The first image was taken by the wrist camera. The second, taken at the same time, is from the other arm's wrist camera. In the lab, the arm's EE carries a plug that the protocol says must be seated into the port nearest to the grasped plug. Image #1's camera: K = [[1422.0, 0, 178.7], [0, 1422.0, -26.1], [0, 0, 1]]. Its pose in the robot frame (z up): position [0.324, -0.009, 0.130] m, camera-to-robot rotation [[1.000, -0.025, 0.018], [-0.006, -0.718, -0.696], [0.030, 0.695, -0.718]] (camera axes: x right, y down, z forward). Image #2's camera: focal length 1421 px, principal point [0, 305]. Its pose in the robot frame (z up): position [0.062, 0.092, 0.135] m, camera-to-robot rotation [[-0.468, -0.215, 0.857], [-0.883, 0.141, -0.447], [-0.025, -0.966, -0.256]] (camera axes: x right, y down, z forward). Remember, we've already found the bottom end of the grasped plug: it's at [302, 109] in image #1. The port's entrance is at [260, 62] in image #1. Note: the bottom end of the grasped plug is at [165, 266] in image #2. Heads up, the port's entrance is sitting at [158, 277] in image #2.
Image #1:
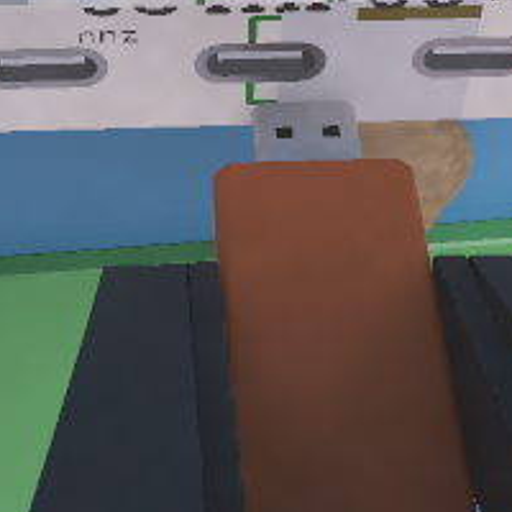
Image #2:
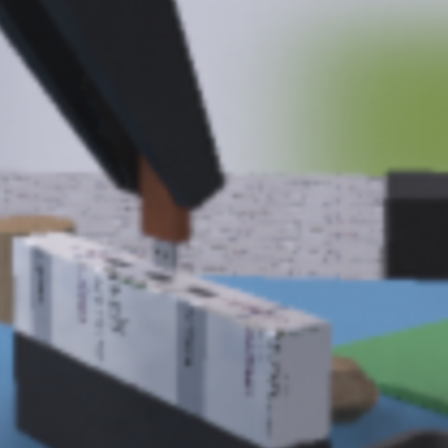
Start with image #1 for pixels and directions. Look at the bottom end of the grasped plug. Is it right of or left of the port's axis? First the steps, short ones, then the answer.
Tip at [302, 109], port at [260, 62]
Gap along the axis ≈ 1.3 mm
Pushed straight in, it lands at [301, 97]
Its miss has a component of 37.0 px right
Scale that way ≈ 12.6 px/mm
Offset = 37.0 / 12.6 = 2.9 mm
Answer: right
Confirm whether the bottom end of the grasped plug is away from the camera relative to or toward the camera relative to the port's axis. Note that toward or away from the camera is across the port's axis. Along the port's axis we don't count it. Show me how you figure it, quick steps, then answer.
Image #1: tip at [302, 109], port at [260, 62]
Image #2: tip at [165, 266], port at [158, 277]
Let g be the gap along the axis, d the offset away from image #1's camera, and s the offset to the right in image #1
s ≈ 2.9 mm
In image #1 it looks 4.0 mm out along the axis: 0.74 g + 0.67 d - 0.01 s = 4.0
In image #2 it looks 1.6 mm across the axis (right is positive): 0.76 d - 0.65 s = 1.6
Solving: g = 1.3 mm, d = 4.6 mm
Answer: away
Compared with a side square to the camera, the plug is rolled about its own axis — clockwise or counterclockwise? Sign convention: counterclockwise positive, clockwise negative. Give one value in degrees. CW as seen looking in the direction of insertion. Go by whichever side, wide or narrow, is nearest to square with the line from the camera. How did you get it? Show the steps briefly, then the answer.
Across its tip, its midline runs from [251, 111] to [353, 108]
Square to the camera, that would run from [252, 115] to [354, 104]
So it's rolled about 8° clockwise
Answer: -8
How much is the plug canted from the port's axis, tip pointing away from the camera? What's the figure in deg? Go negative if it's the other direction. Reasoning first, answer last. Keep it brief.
If it were straight, the plug would be seen about 50° from end-on
It's seen about 50° from end-on
Its tail end leans 50 - 50 = 0°
Answer: 0
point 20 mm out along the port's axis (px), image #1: [281, 279]
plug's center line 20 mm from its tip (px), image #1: [329, 328]
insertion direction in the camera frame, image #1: [-0.03, -0.70, 0.72]
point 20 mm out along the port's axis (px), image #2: [158, 193]
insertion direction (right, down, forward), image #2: [0.03, 0.97, 0.26]
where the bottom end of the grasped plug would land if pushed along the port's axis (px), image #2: [165, 272]
